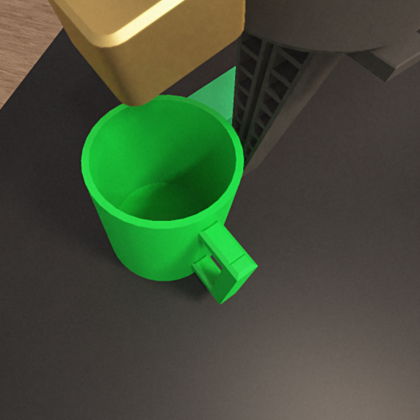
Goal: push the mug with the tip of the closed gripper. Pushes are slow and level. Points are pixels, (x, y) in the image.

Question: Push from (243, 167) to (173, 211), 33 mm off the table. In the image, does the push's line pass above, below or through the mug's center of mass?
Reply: Through it

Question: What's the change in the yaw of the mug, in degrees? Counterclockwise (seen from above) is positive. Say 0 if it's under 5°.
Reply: 0
